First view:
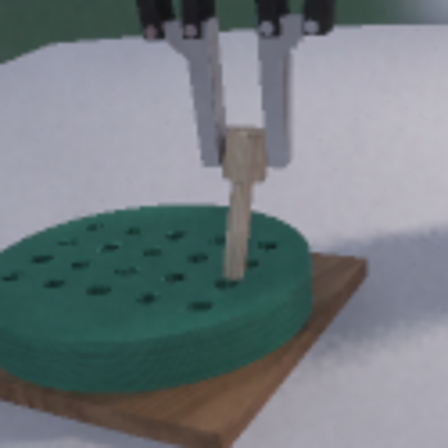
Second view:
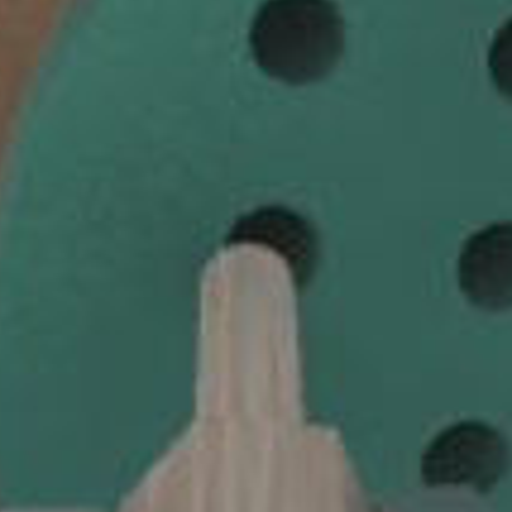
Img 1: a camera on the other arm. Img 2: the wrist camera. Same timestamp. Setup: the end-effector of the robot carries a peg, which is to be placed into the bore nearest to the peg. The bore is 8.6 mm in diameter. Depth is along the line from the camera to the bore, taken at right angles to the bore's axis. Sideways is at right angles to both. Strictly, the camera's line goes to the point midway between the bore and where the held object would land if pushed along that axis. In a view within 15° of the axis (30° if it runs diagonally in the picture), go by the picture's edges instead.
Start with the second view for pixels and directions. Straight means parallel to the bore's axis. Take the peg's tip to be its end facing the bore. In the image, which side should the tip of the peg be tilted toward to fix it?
Left

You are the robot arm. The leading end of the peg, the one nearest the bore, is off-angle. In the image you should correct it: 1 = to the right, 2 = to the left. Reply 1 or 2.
2

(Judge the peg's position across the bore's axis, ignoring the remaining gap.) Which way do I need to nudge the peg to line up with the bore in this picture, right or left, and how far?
Right, 3 mm

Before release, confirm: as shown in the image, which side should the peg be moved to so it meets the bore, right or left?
Right

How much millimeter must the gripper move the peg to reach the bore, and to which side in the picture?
3 mm to the right
